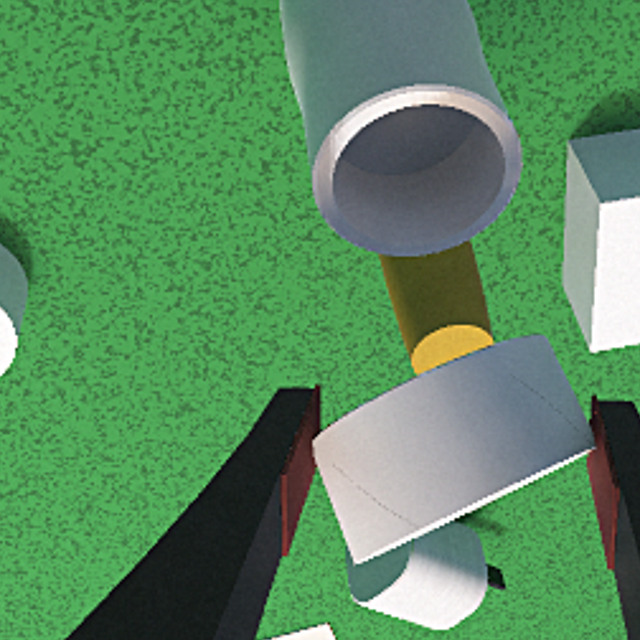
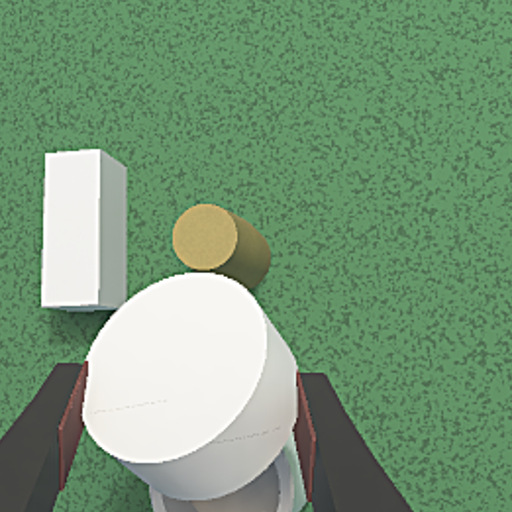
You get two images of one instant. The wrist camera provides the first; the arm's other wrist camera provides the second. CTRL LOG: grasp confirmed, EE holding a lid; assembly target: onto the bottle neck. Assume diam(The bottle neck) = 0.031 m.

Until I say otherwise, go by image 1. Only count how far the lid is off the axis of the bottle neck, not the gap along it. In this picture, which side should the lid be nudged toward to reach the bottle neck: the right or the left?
It should be nudged toward the right.
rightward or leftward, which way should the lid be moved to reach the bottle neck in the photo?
rightward
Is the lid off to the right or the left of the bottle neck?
It's off to the left.
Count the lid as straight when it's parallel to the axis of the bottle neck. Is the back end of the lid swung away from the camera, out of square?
Yes
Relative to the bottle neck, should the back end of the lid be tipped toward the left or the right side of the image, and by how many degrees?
Toward the left side, 9.6 degrees
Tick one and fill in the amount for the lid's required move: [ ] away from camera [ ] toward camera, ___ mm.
Toward camera, 17.8 mm
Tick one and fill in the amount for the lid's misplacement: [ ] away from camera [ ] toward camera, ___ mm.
Away from camera, 17.8 mm
